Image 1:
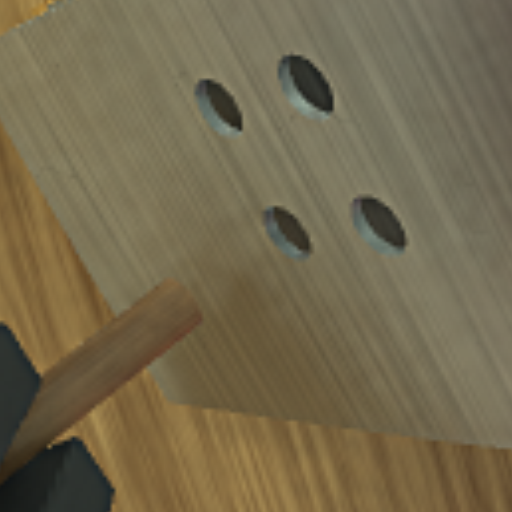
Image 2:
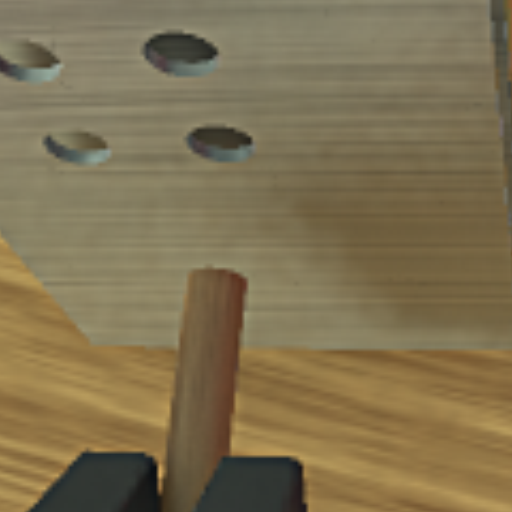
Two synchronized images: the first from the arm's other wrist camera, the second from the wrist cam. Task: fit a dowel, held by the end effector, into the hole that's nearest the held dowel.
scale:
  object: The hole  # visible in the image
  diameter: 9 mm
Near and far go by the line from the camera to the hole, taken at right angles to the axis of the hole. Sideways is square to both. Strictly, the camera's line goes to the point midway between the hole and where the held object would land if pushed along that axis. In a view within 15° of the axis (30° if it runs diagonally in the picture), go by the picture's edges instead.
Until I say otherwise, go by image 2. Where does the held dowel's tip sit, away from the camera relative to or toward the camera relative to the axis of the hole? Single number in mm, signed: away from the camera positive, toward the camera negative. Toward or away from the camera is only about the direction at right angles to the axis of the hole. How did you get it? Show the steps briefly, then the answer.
Image 2: tip at (217, 280), hole at (221, 144)
Image 1: tip at (182, 301), hole at (286, 233)
Let g be the gap along the axis, d the offset away from image 2's camera, and s the offset to the right in image 2
s ≈ 1.9 mm
In image 2 it looks 16.8 mm out along the axis: 0.87 g + 0.5 d = 16.8
In image 1 it looks -1.6 mm across the axis (down is positive): -0.59 d + 0.81 s = -1.6
Solving: g = 16.3 mm, d = 5.3 mm
Answer: 5.3
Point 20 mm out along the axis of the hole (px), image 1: (182, 316)
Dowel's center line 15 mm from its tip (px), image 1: (99, 366)
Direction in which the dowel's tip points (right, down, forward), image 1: [0.66, -0.52, 0.55]
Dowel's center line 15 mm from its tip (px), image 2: (203, 394)
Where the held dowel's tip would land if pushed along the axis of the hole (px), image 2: (232, 165)
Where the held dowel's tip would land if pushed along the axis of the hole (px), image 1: (265, 236)
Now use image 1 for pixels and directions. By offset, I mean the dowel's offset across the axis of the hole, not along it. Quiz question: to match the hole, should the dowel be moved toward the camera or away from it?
Toward it
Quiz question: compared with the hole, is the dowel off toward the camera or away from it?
Away from it
